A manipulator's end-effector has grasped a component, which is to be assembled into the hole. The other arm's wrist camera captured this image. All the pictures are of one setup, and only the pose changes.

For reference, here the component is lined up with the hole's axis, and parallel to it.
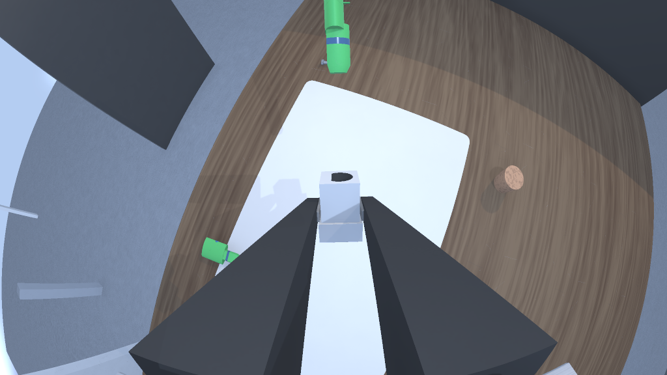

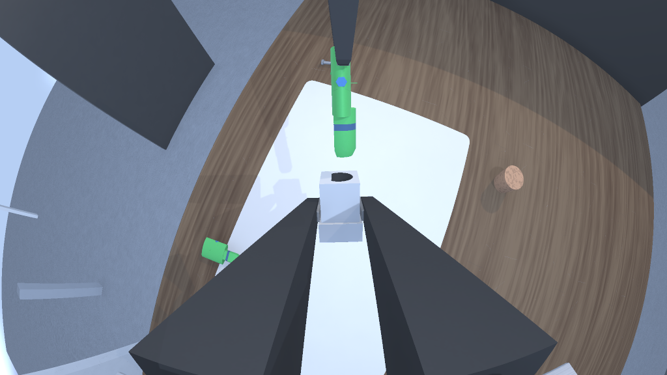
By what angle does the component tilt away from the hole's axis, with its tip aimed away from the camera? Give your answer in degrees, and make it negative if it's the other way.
0
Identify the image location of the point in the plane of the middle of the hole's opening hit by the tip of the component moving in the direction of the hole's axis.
[342, 176]
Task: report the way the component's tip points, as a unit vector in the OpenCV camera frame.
[0.03, 0.93, 0.38]
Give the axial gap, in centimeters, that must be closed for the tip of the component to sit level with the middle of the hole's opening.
1.18 cm

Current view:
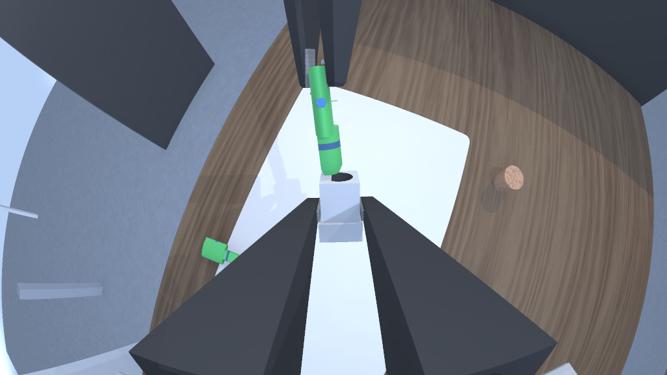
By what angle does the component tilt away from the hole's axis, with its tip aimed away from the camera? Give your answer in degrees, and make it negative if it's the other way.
0
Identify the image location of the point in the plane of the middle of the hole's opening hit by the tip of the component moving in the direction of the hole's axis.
[329, 177]
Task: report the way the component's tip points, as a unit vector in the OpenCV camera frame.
[0.10, 0.92, 0.37]
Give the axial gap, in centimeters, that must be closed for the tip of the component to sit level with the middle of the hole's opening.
0.28 cm

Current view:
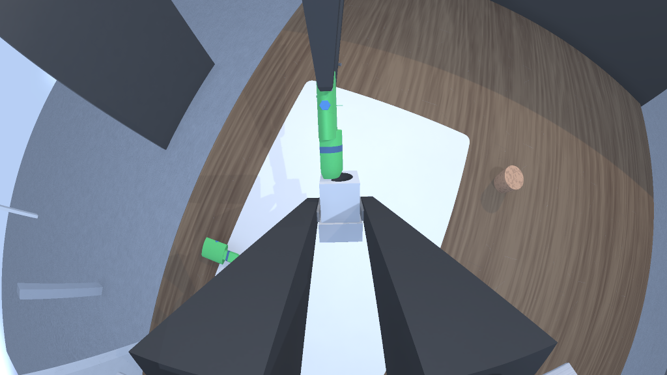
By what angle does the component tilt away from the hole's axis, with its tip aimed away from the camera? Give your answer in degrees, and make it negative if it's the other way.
-3
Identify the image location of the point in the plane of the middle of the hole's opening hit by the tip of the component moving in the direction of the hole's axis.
[329, 177]
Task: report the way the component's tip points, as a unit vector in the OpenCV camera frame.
[0.03, 0.95, 0.31]
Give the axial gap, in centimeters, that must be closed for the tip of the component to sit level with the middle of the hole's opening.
0.08 cm

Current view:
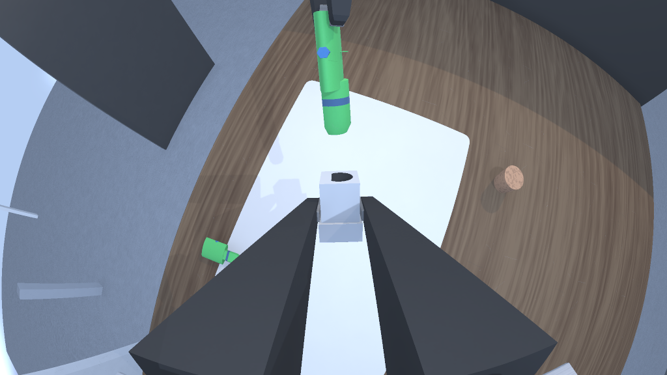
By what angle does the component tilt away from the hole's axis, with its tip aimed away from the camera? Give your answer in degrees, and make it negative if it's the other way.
+9
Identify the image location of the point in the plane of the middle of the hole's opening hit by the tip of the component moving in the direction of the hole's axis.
[337, 183]
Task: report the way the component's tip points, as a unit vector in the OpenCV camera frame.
[0.08, 0.86, 0.51]
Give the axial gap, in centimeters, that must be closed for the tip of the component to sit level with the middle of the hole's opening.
2.54 cm

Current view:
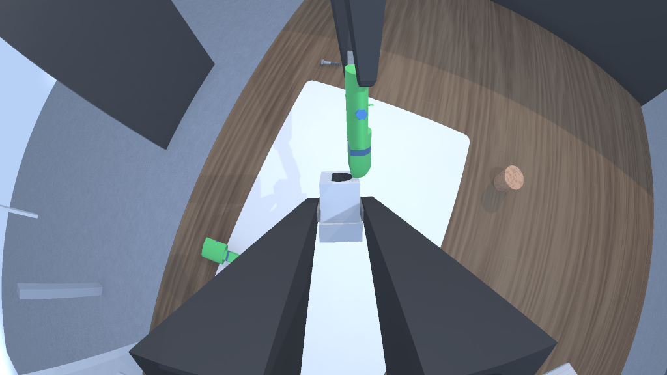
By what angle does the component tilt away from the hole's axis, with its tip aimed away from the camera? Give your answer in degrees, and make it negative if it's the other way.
+15
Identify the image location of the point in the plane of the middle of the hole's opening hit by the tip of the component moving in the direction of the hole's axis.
[356, 176]
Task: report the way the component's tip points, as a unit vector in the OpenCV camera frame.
[0.05, 0.80, 0.59]
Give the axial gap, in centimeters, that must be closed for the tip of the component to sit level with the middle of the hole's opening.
0.24 cm

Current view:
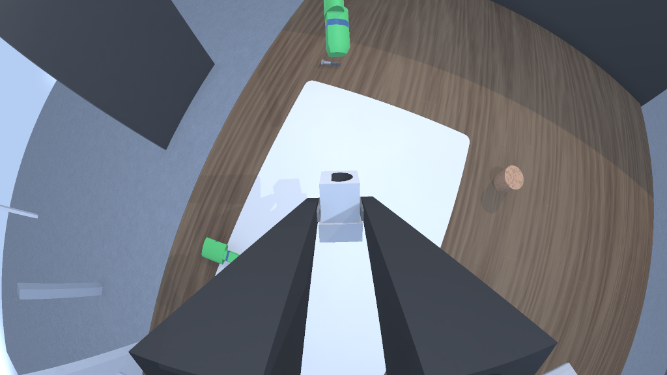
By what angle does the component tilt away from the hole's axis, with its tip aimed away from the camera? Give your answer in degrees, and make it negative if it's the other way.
-6
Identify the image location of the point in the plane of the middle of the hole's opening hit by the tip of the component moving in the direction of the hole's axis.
[339, 176]
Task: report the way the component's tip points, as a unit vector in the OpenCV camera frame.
[0.04, 0.96, 0.27]
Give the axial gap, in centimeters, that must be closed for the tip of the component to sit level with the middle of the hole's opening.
6.20 cm

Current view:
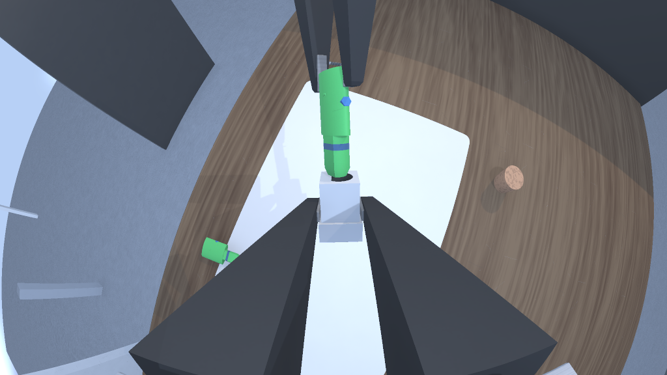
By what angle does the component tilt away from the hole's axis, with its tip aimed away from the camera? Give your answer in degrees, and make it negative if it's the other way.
-7
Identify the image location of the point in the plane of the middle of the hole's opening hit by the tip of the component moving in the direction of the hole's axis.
[336, 178]
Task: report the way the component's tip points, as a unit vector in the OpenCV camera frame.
[0.04, 0.97, 0.26]
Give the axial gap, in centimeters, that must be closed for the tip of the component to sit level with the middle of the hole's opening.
0.17 cm
